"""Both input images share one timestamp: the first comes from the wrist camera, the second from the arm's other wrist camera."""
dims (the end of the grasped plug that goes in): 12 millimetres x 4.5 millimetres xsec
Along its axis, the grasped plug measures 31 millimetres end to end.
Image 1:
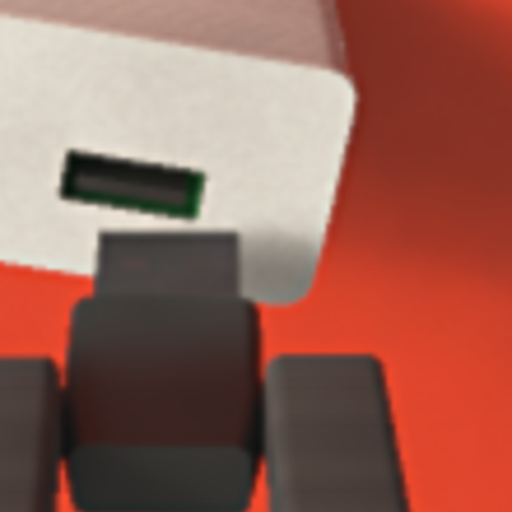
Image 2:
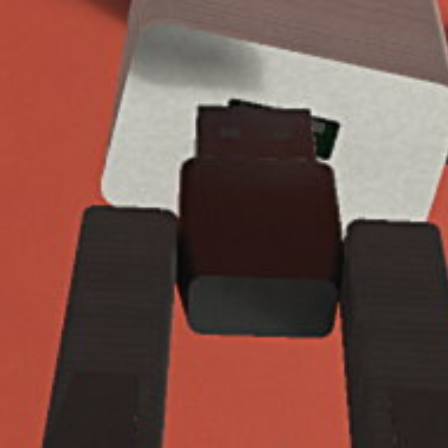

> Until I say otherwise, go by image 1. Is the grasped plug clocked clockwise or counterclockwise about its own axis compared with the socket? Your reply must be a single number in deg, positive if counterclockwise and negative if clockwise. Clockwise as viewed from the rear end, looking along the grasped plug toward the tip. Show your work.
Across its tip, its midline runs from [98, 251] to [238, 253]
Matched to the socket, that would run from [99, 240] to [237, 264]
So it's rolled about 11° counterclockwise
So: 11

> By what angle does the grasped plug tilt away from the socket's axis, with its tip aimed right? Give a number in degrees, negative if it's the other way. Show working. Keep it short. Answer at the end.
Tip at [168, 252]
30 mm back along its center line: [160, 474]
If it were straight, that would be at [171, 471]
The difference has a component of 10.8 px left
At about 14.05 px/mm, that's 10.8 / 14.05 = 0.8 mm
Its rear end leans asin(0.8 / 30) = 2° that way, so its tip points right
So: 2

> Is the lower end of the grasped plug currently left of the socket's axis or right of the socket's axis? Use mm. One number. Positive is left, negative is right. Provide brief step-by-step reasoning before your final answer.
Tip at [168, 252], socket at [132, 185]
Gap along the axis ≈ 5.3 mm
Pushed straight in, it lands at [168, 221]
Its miss has a component of 36.2 px right
Scale that way ≈ 11.39 px/mm
Offset = 36.2 / 11.39 = 3.2 mm
So: -3.2

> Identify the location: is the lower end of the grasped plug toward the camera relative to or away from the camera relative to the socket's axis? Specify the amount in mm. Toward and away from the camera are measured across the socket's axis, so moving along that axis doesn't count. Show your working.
Image 1: tip at [168, 252], socket at [132, 185]
Image 2: tip at [253, 124], socket at [279, 129]
Let g be the gap along the axis, d the offset away from image 1's camera, and s the offset to the right in image 1
s ≈ 3.2 mm
In image 1 it looks 5.5 mm out along the axis: 0.48 g + 0.88 d - 0.02 s = 5.5
In image 2 it looks -0.6 mm out along the axis: 0.51 g - 0.86 d - 0.09 s = -0.6
Solving: g = 5.2 mm, d = 3.5 mm
So: away, 3.5 mm

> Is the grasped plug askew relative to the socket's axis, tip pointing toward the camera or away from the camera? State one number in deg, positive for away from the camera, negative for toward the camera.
0
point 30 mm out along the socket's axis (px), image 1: [127, 386]
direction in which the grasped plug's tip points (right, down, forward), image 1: [0.03, -0.32, 0.95]
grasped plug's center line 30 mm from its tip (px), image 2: [261, 300]
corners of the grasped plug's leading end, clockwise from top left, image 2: [196, 103], [311, 107], [308, 145], [194, 141]
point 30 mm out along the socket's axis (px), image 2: [285, 300]
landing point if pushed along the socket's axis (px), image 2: [253, 99]

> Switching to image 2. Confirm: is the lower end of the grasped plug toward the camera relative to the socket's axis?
yes

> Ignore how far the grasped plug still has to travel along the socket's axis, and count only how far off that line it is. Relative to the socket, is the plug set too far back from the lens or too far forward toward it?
Too far forward toward the lens, 3.7 mm.
